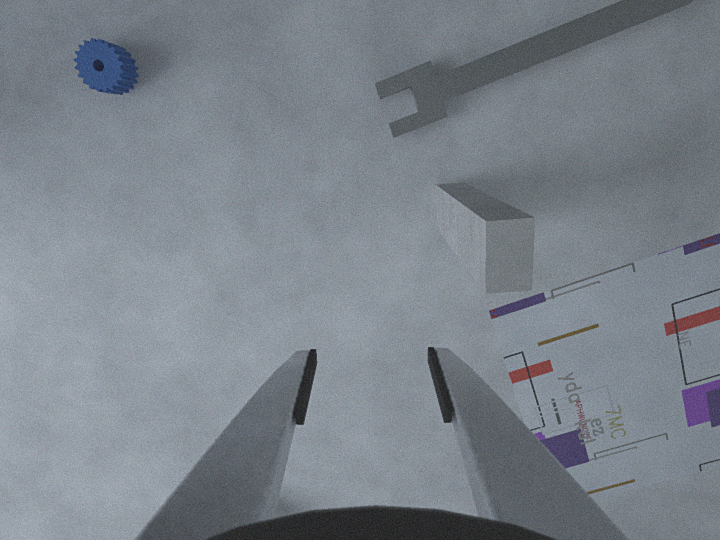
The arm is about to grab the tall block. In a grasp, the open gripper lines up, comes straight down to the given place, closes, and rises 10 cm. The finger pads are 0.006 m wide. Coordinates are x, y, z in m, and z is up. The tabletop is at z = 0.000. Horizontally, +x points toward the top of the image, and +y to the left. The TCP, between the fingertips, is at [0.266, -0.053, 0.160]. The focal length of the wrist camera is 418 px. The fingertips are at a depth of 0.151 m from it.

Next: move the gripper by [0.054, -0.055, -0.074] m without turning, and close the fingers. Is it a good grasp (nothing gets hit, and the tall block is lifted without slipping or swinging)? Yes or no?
No
